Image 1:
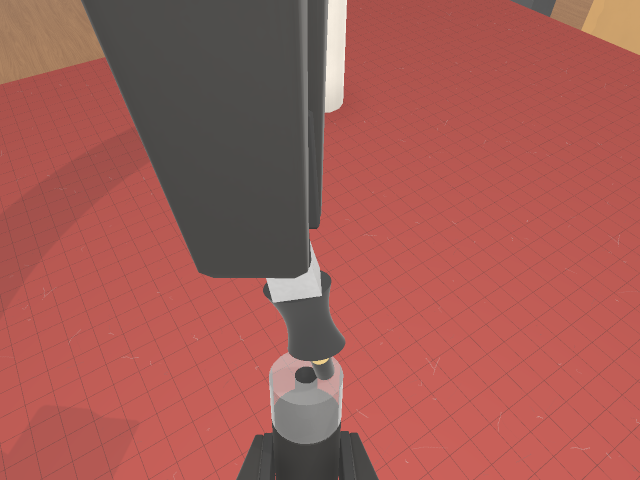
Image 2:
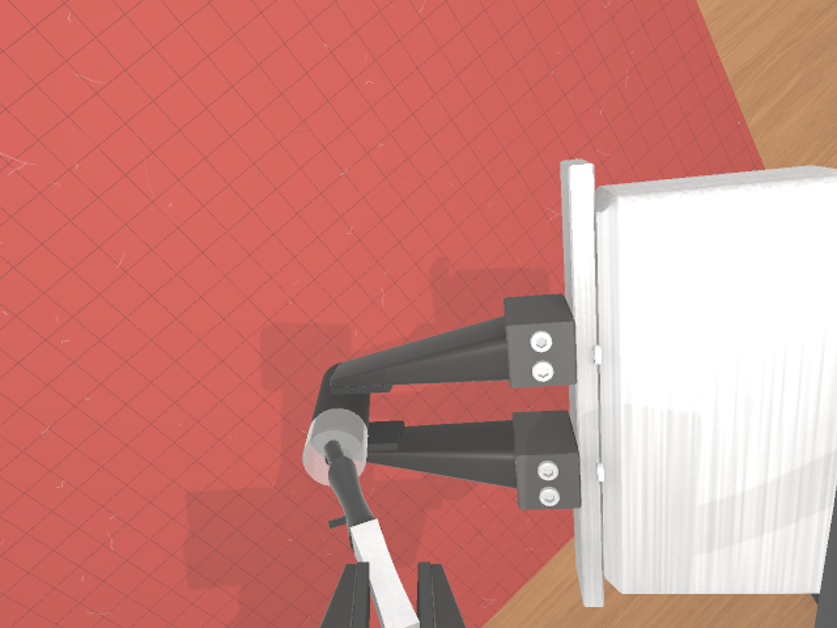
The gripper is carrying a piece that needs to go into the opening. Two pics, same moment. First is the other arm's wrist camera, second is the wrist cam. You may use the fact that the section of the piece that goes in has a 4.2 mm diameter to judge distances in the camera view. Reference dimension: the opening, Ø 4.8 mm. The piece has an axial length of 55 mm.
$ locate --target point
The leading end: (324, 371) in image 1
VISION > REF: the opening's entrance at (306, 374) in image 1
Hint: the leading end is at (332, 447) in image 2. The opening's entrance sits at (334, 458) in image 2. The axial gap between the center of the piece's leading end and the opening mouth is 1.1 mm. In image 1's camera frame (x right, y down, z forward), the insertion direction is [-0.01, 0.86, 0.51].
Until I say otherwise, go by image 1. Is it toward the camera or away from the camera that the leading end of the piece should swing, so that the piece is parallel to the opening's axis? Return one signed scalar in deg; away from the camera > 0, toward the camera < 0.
-17

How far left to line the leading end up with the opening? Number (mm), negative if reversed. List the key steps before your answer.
Leading end at (324, 371), opening at (306, 374)
Gap along the axis ≈ 1.1 mm
Pushed straight in, it lands at (324, 375)
Its miss has a component of 18.7 px right
Scale that way ≈ 4.69 px/mm
Offset = 18.7 / 4.69 = 4.0 mm
Final answer: 4.0

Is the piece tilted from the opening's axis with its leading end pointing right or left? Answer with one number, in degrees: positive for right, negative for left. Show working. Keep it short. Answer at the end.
Leading end at (324, 371)
30 mm back along its center line: (297, 287)
If it were straight, that would be at (327, 250)
The difference has a component of 29.4 px left
At about 5.84 px/mm, that's 29.4 / 5.84 = 5.0 mm
Its tail end leans asin(5.0 / 30) = 10° that way, so its leading end points right
Final answer: 10
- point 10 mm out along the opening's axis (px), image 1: (305, 339)
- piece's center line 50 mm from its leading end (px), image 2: (396, 617)
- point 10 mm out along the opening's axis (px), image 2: (330, 481)
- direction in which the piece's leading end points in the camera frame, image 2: [-0.35, -0.41, 0.84]
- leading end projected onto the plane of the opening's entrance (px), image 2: (332, 444)

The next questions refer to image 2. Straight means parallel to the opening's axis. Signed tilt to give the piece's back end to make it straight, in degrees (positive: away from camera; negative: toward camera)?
-5°

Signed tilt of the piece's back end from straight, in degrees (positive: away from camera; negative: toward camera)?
+5°
